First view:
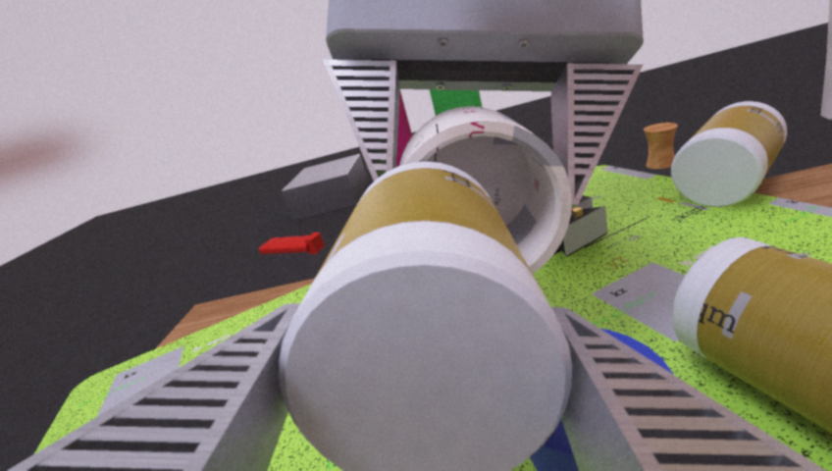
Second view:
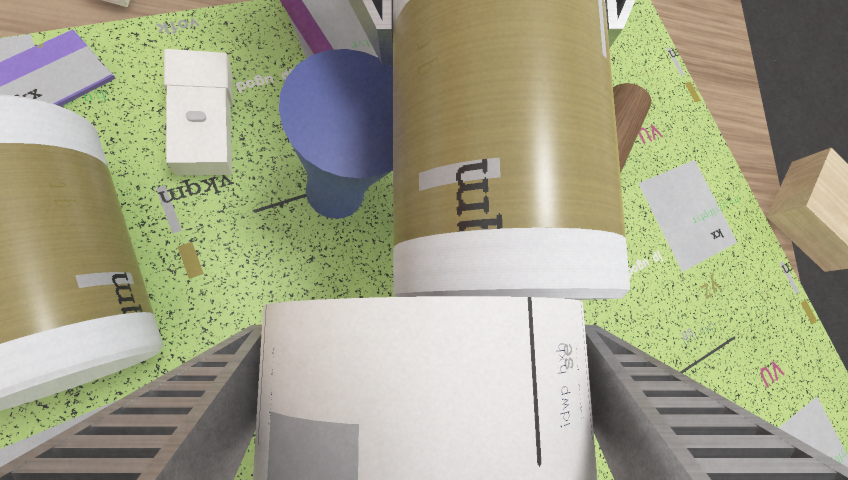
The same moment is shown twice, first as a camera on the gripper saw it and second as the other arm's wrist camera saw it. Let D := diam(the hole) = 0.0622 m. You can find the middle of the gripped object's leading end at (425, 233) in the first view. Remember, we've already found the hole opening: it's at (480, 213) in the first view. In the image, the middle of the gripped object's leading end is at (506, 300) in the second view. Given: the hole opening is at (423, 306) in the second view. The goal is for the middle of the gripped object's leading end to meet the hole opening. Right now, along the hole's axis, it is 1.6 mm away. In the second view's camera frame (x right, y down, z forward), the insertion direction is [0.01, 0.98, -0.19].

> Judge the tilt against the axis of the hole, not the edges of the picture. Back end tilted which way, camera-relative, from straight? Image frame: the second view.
Toward the camera.
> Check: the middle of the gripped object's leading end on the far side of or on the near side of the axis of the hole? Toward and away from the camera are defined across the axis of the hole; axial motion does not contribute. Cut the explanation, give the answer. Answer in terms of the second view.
far side
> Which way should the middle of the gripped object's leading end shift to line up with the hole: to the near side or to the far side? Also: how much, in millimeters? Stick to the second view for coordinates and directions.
near side, 10.9 mm
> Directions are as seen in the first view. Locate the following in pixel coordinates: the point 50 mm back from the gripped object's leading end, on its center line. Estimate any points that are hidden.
(425, 288)
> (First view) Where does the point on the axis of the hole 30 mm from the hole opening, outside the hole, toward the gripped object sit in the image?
(490, 242)
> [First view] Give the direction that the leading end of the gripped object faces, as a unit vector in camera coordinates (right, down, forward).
[0.02, -0.34, 0.94]
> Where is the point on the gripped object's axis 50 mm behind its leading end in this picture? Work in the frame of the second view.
(498, 124)
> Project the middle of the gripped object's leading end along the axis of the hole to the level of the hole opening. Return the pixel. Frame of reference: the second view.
(506, 306)
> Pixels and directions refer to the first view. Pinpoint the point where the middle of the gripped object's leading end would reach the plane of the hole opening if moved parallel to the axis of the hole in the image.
(425, 231)
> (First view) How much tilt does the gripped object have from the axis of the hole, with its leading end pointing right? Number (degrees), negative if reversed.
-1
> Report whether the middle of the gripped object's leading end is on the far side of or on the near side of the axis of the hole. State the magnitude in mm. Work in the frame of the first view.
far side, 4.4 mm
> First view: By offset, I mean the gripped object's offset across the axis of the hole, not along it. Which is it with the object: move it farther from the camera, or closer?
Move it closer to the camera, 4.4 mm.
